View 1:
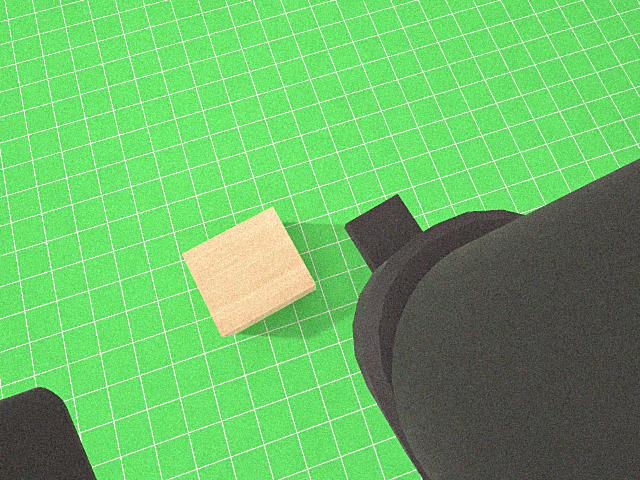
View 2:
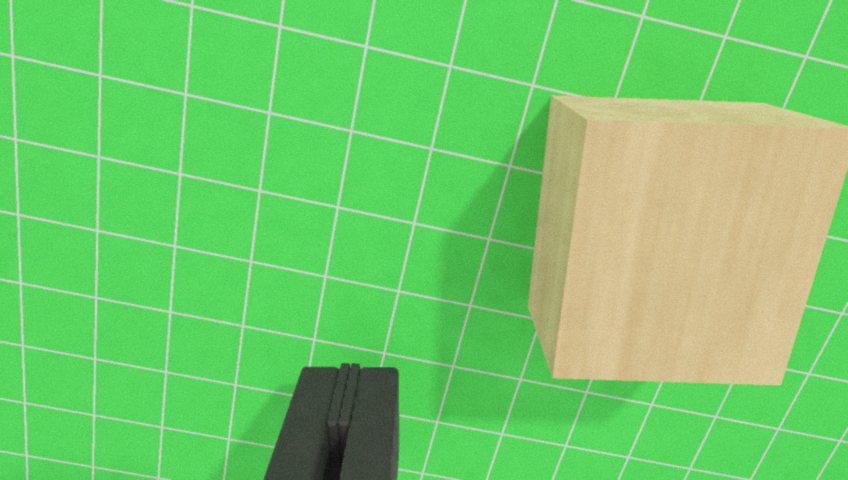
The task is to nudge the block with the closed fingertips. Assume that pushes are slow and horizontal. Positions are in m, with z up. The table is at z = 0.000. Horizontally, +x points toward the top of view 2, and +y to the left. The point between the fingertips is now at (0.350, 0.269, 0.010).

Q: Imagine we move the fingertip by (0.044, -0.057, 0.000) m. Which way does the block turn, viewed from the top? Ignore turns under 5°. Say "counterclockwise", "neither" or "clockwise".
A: neither
